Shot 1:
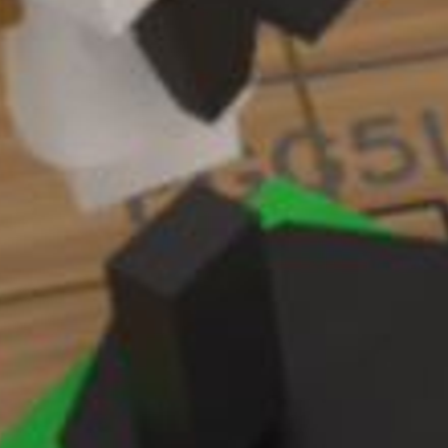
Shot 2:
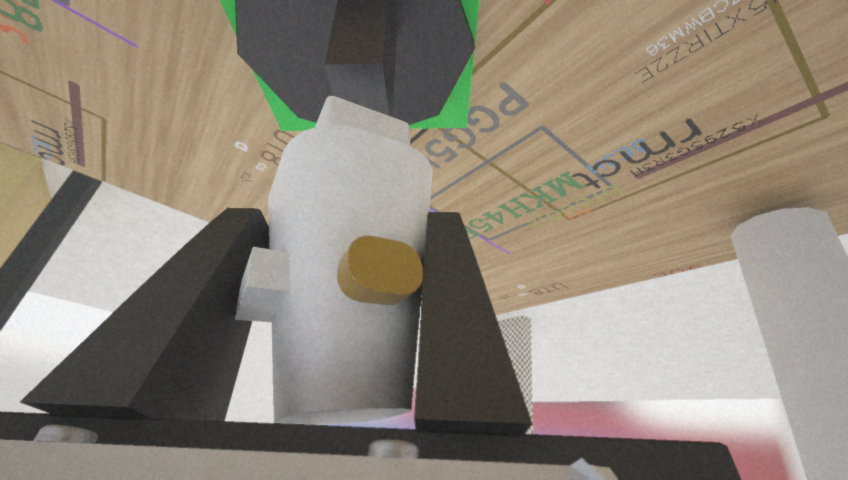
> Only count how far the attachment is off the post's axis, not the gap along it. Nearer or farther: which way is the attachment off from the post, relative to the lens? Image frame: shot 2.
Nearer
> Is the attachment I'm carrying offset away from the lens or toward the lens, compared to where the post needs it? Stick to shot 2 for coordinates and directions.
It's offset toward the lens.
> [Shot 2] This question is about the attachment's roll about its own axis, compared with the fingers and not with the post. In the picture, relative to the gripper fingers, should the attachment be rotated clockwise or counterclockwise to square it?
It should be rotated counterclockwise.
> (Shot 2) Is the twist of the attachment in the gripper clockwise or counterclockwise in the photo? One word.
clockwise
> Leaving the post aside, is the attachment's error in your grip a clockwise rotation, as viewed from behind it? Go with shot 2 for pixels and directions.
Yes
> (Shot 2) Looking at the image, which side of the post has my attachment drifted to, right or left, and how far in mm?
Left, 1 mm
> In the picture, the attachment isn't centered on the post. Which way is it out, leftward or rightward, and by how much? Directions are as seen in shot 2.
Leftward, 1 mm
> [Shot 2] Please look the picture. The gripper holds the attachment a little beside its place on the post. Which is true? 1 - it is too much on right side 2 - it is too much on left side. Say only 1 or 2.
2
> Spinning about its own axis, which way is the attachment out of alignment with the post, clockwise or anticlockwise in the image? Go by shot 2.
It's out clockwise.
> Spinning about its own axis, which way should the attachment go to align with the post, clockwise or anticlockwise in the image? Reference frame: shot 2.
It should go anticlockwise.
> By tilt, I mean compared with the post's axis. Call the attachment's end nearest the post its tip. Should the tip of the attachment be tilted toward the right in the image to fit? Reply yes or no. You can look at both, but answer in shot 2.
yes
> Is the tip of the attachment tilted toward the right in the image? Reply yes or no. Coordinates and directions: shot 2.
no
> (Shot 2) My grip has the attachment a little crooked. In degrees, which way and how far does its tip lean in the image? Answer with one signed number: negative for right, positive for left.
4°
